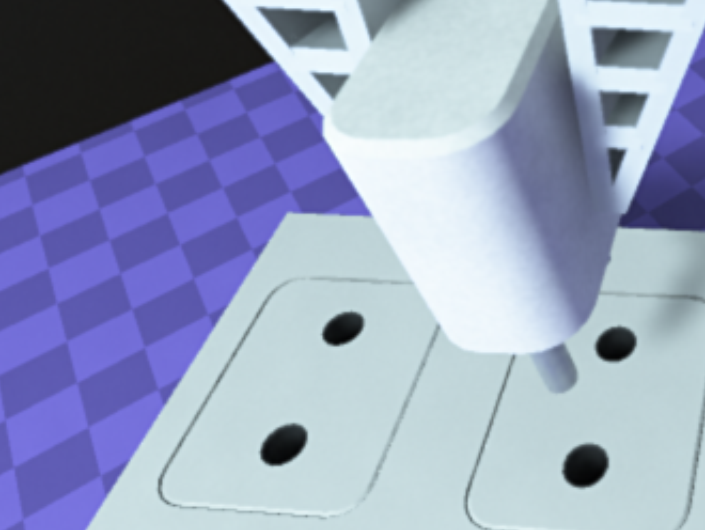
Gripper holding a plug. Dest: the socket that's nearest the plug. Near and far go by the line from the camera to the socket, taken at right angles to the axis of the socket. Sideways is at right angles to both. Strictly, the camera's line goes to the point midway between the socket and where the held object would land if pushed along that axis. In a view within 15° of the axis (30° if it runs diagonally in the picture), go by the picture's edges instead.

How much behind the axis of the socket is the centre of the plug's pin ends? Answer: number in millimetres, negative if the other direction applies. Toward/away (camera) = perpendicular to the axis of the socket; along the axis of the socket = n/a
5
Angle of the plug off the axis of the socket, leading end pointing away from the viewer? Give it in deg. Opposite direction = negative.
-2
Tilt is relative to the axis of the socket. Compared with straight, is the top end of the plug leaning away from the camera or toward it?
Away
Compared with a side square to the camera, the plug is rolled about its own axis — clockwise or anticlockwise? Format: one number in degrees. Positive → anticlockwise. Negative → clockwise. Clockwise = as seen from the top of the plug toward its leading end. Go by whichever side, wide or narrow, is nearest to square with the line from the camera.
-32
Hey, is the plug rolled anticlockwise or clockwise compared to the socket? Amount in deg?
0°
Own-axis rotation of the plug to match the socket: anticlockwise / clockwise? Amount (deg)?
0°
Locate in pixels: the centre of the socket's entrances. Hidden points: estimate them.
[601, 401]
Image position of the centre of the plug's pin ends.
[580, 318]
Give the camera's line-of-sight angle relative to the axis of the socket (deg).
31°
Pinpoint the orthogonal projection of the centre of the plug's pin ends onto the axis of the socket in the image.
[584, 350]
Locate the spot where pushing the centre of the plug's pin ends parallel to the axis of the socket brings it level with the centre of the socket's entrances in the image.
[597, 369]
